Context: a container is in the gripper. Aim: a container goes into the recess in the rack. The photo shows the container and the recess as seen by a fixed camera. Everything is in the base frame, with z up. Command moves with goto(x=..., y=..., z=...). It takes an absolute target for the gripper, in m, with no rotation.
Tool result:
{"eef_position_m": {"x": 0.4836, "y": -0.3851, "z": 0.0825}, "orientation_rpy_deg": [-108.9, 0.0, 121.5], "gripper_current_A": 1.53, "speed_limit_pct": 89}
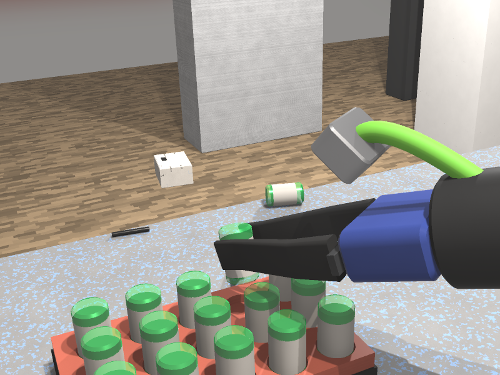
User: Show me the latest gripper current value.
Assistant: 1.53 A
